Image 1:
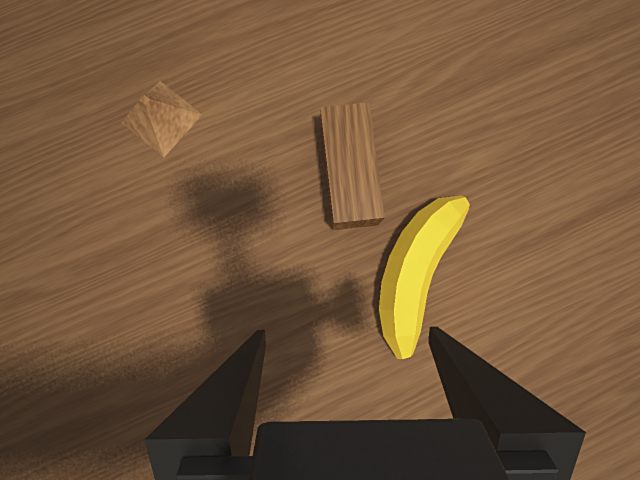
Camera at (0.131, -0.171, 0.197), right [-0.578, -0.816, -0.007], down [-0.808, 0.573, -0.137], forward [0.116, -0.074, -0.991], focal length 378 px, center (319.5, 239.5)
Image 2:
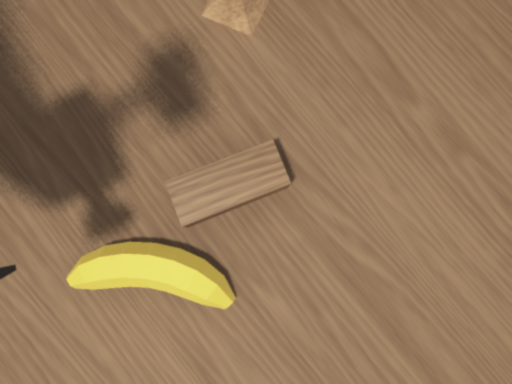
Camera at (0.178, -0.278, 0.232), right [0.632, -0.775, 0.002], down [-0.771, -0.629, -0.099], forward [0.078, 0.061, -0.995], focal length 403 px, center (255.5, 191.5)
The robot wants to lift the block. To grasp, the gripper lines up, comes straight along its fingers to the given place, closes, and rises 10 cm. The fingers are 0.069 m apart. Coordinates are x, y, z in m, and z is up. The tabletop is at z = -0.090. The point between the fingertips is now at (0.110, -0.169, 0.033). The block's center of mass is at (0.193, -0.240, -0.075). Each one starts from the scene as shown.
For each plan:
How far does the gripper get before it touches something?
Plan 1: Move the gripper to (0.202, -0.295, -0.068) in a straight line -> About 0.168 m
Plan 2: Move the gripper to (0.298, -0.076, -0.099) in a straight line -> About 0.228 m
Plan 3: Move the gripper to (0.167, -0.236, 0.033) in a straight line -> All the way
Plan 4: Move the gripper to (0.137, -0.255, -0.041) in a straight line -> All the way
